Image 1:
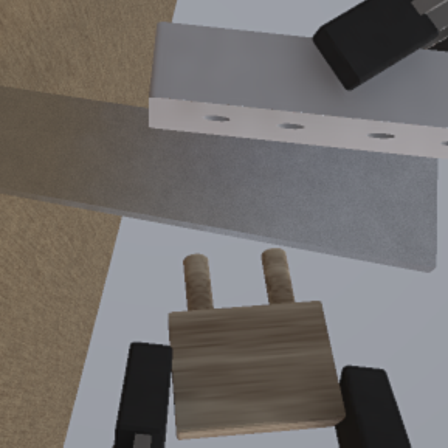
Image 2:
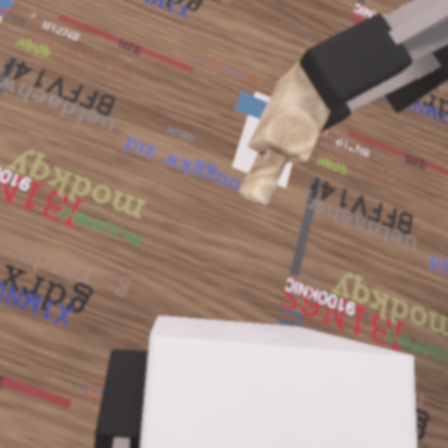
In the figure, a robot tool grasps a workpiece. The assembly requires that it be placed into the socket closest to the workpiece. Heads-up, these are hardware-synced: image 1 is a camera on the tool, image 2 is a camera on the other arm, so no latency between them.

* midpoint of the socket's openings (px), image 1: (253, 122)
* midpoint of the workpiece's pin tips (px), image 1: (234, 254)
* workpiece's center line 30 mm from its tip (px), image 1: (256, 410)
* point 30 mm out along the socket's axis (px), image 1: (243, 261)
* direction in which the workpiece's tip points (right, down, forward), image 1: [-0.07, -0.81, 0.59]
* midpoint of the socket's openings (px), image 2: (253, 327)
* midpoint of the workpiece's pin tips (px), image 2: (251, 199)
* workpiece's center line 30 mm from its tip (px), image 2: (303, 89)
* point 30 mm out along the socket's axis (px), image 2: (258, 193)
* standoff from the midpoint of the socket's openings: 29 mm
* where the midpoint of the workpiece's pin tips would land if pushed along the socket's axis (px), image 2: (246, 326)
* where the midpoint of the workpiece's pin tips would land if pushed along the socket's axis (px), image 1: (243, 122)
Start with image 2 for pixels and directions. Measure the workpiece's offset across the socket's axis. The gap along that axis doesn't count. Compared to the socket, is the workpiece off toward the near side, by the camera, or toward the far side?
Toward the far side, 2 mm.
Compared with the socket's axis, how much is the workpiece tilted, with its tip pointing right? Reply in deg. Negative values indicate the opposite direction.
-23
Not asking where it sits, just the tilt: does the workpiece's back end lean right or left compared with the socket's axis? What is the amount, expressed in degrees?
right, 23°
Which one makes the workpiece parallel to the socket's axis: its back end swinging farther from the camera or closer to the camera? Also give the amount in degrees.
farther, 7°
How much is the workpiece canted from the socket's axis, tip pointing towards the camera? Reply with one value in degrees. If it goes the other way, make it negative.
-7
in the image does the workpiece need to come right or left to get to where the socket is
right
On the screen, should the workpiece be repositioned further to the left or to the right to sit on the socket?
It should be repositioned further to the right.
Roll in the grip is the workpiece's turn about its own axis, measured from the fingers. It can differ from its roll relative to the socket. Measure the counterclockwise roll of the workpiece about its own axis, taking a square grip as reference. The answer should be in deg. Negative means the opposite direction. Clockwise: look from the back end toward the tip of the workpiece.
2
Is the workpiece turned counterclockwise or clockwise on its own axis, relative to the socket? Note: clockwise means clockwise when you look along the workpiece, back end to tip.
counterclockwise
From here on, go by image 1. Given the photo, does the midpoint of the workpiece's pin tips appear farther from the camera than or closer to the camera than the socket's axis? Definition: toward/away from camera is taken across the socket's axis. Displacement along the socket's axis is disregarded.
farther
